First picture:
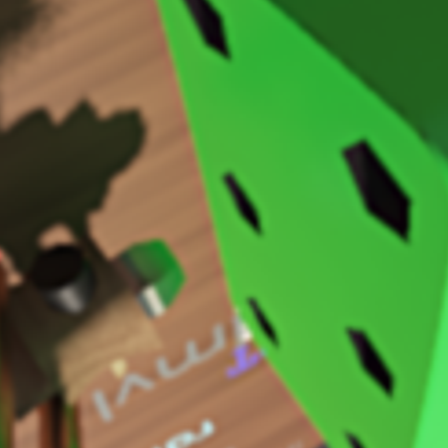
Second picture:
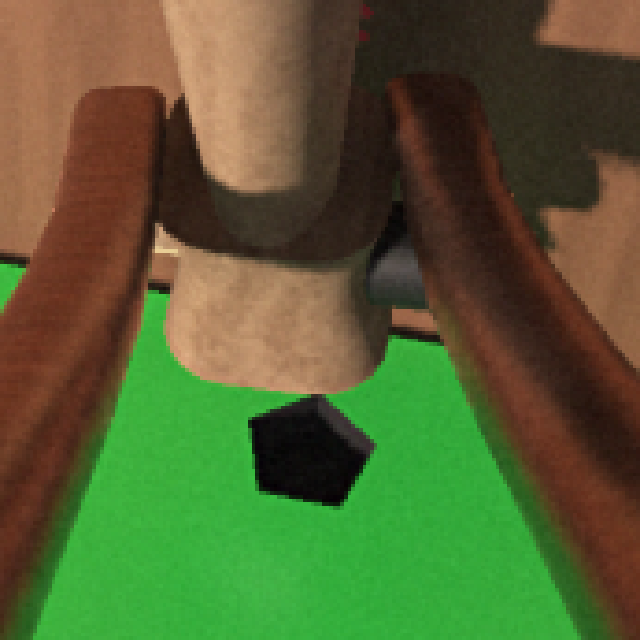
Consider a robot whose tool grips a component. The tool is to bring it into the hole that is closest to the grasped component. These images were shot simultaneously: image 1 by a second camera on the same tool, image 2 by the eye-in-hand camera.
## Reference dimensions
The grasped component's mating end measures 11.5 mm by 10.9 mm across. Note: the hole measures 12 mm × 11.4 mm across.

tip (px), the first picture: (172, 256)
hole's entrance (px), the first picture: (242, 202)
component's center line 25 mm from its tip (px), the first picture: (30, 348)
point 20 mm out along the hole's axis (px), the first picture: (127, 270)
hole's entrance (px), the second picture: (308, 450)
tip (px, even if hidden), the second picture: (285, 356)
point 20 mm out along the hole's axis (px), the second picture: (318, 306)
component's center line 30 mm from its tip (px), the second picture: (272, 111)
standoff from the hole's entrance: 12.9 mm
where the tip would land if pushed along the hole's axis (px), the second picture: (280, 446)
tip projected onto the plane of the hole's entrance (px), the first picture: (245, 213)

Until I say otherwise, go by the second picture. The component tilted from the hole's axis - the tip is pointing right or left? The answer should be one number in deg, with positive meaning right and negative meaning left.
4

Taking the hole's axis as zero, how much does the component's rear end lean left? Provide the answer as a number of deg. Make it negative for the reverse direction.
4

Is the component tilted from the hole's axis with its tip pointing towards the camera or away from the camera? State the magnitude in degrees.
away, 2°

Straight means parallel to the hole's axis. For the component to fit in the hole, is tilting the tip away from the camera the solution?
No

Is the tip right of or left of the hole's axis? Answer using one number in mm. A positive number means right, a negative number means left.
-2.6

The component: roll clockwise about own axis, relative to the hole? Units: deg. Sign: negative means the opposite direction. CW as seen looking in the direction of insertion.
-2
